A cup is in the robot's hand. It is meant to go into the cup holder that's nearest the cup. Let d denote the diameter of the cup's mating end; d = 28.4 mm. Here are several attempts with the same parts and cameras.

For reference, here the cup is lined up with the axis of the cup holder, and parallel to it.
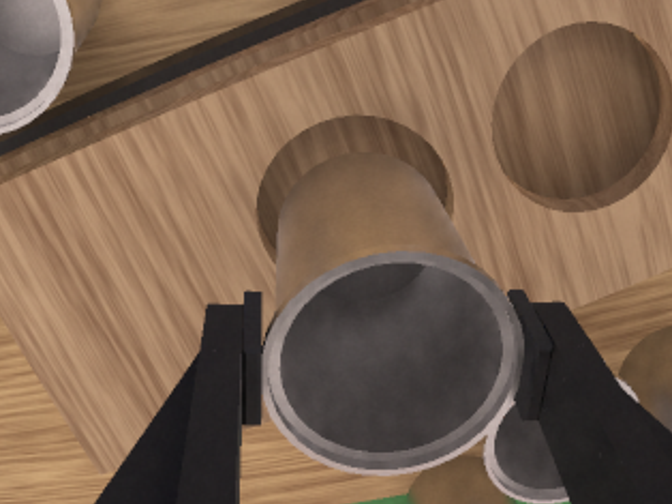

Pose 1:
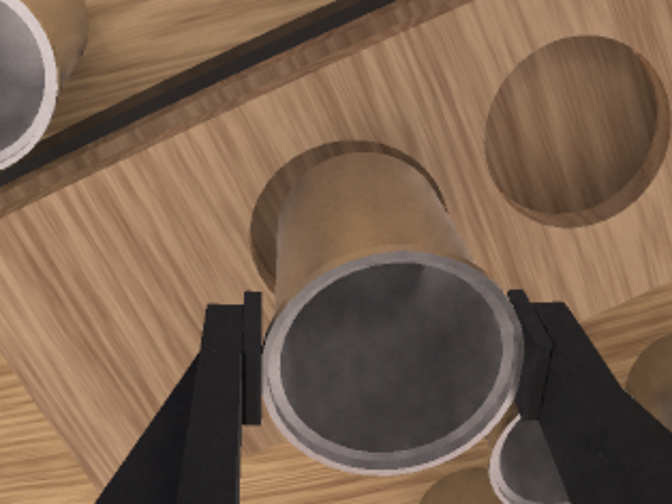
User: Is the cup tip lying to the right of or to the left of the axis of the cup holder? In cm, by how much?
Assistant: Right, 0.20 cm
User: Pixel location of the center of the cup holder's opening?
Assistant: (350, 235)

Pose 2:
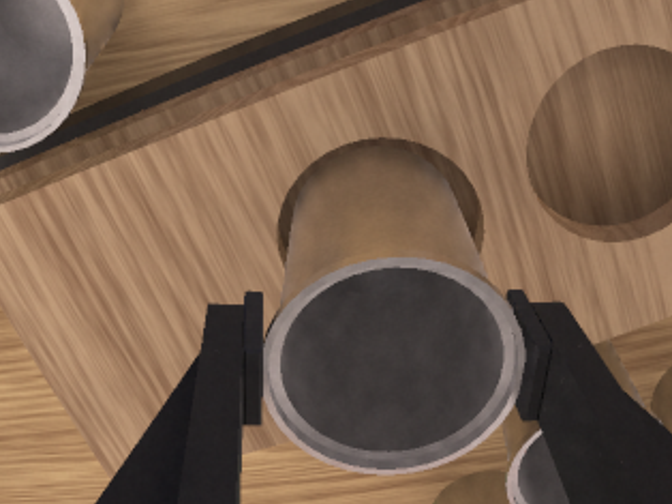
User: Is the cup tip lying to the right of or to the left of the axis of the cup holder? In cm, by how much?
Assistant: Left, 0.07 cm
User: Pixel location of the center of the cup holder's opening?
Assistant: (381, 235)
